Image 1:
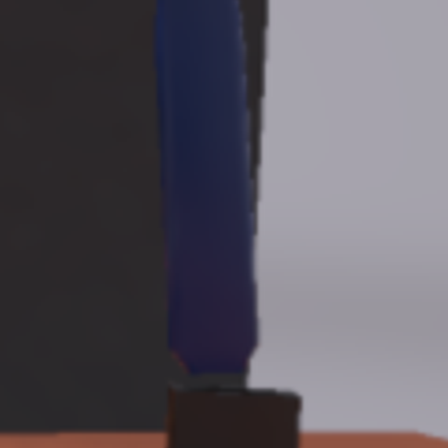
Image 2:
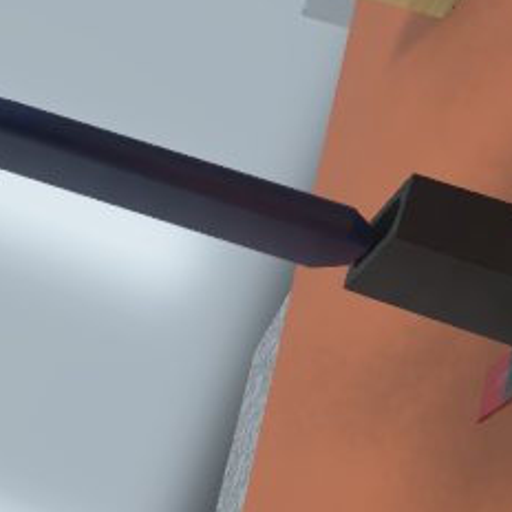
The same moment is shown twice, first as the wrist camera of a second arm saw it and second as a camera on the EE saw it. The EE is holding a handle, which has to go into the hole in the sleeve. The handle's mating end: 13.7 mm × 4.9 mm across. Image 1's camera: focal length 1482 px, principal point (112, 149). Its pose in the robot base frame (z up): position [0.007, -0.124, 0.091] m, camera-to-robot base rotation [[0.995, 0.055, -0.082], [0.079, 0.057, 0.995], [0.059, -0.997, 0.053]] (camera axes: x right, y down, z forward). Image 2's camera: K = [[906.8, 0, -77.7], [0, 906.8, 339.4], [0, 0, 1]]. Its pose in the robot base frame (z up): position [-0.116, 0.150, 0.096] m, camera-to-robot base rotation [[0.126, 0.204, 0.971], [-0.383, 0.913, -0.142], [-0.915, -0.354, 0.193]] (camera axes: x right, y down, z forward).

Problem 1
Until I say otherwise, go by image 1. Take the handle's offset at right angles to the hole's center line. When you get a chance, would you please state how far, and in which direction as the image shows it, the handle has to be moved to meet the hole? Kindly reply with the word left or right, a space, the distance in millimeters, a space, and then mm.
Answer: right 3 mm

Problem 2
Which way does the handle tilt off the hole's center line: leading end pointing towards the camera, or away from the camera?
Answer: Towards

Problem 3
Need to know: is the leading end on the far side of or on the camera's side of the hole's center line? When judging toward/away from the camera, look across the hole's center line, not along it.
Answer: Far side

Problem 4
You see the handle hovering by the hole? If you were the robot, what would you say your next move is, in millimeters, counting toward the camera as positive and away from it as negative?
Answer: +4 mm

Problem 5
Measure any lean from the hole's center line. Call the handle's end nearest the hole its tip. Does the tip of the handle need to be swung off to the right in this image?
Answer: No.

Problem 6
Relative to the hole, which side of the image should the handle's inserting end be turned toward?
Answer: Left
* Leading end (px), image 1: (215, 373)
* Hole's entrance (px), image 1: (234, 390)
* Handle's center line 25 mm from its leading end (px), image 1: (207, 206)
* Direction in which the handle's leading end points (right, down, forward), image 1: [0.04, 0.99, -0.12]
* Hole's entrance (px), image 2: (376, 234)
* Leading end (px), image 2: (360, 248)
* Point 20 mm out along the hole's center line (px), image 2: (232, 187)
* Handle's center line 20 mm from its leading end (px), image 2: (214, 202)
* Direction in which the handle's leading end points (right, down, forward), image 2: [0.94, 0.32, -0.08]
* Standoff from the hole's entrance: 2 mm
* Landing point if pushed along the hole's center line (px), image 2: (374, 253)
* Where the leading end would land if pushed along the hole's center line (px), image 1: (215, 386)

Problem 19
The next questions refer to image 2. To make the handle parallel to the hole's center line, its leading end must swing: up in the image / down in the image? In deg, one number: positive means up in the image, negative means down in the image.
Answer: -1

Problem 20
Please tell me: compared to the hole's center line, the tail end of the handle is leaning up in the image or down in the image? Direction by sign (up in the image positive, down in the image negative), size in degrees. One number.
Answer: -1

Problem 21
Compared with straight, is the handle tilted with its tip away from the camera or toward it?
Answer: It's tilted with its tip away from the camera.
